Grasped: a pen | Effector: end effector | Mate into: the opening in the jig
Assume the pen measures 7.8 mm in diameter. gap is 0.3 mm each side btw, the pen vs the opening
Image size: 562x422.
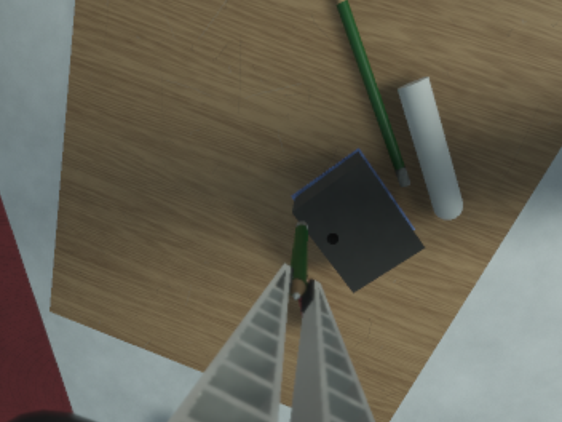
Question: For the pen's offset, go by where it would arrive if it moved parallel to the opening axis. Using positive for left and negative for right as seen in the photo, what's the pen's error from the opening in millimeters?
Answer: +20.5 mm
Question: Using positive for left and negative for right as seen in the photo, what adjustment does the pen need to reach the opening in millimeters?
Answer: -20.5 mm
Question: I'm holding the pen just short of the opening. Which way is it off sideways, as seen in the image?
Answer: Left.
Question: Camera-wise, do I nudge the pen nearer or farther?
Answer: farther
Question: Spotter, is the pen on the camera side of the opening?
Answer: Yes
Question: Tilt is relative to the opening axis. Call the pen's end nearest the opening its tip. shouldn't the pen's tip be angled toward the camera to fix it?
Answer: yes
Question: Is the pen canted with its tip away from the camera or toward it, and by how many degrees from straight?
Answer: Tip away from the camera, 6°
